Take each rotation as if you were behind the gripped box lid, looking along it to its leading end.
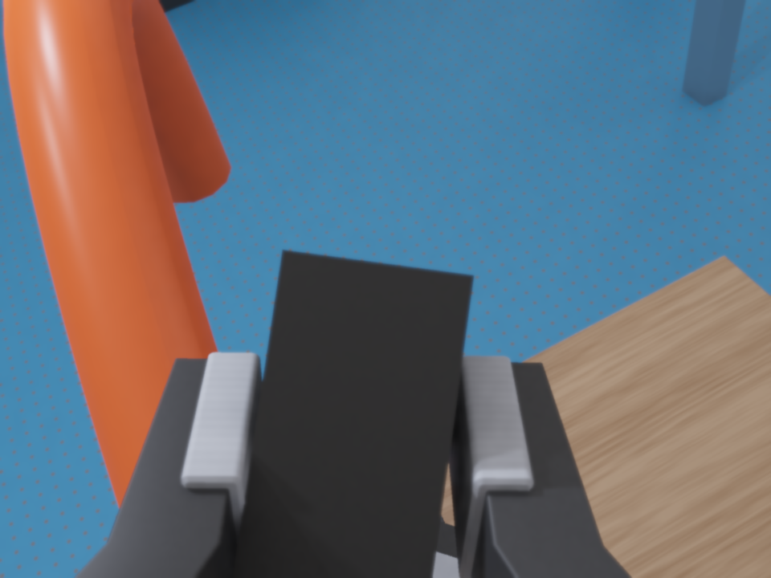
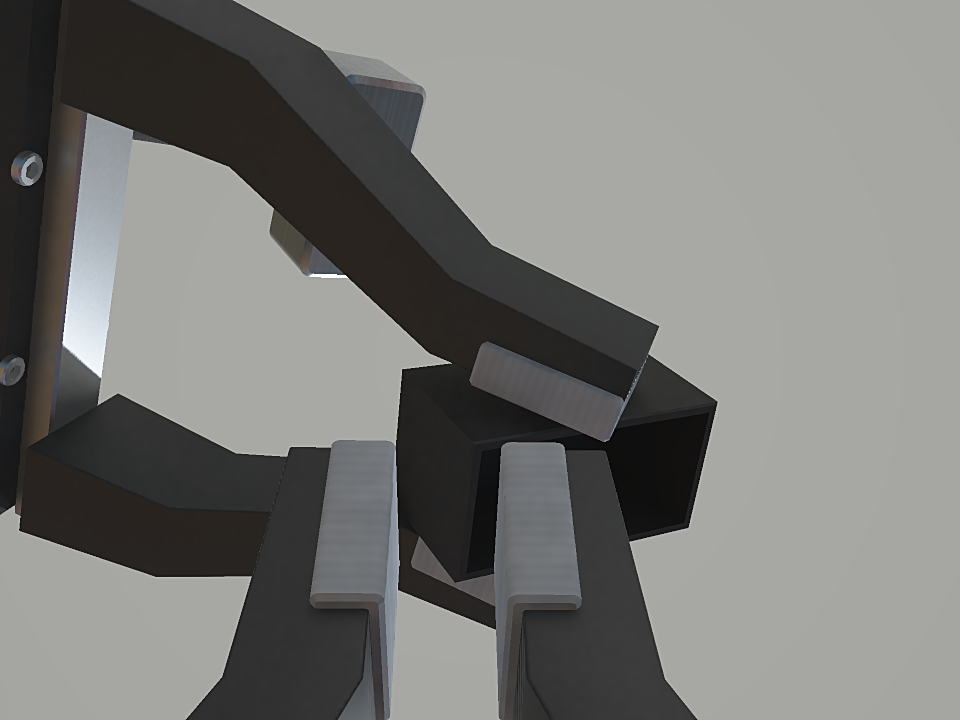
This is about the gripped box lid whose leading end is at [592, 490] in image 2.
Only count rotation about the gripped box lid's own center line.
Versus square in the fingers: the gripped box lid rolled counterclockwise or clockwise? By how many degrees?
Clockwise, 7.5°

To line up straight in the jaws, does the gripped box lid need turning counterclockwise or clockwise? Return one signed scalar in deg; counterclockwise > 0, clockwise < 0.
7.5

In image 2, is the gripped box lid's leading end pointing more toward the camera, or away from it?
Toward
